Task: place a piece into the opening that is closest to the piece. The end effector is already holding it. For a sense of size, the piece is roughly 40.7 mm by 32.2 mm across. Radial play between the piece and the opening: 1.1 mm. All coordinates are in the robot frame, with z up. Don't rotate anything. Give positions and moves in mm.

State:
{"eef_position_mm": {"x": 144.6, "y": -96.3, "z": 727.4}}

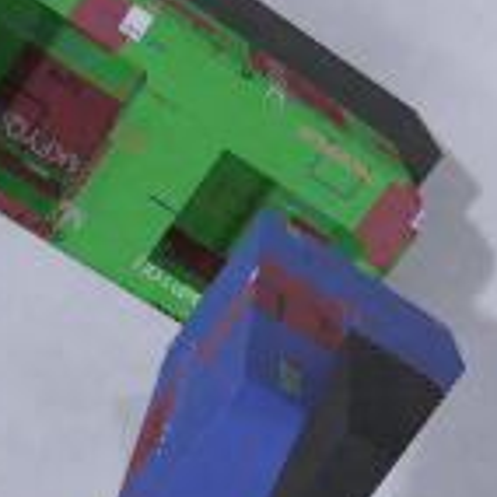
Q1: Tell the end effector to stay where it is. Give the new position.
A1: {"x": 144.6, "y": -96.3, "z": 727.4}
